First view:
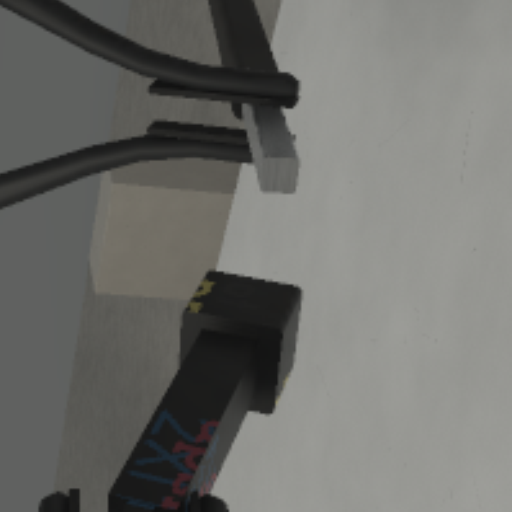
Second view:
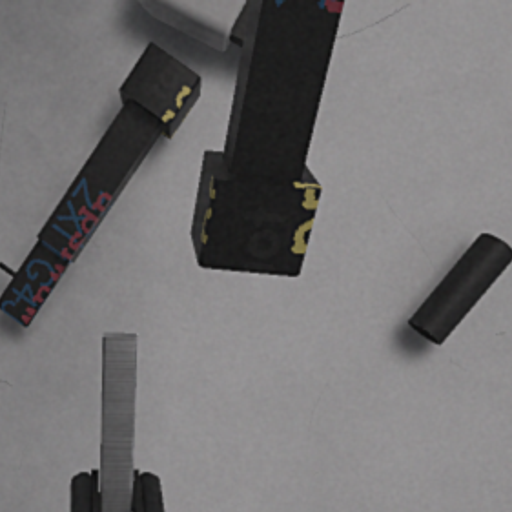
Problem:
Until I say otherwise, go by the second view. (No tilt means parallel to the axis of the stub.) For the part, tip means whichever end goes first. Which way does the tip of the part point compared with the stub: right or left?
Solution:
Left
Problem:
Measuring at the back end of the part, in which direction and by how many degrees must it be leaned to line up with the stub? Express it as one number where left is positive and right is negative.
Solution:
+7°
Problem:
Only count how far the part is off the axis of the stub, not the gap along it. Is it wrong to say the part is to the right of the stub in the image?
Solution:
No
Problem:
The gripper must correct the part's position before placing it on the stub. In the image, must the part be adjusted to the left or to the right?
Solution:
To the left
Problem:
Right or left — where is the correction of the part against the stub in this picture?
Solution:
Left
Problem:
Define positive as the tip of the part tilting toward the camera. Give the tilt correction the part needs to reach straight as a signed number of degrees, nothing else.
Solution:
19
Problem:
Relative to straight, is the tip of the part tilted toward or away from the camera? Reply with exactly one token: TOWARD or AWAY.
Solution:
AWAY
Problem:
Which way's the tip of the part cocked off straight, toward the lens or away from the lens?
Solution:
Away
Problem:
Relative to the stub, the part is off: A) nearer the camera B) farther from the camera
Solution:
A
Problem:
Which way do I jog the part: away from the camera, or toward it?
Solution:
away
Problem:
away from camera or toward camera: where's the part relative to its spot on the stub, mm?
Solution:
toward camera, 2.1 mm
